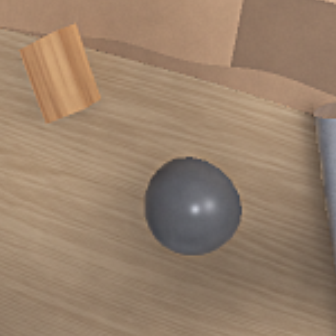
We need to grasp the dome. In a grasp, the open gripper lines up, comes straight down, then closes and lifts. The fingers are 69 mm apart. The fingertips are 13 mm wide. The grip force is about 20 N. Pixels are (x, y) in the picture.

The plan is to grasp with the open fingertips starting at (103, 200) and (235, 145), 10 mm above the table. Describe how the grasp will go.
It slips out as the fingers close.
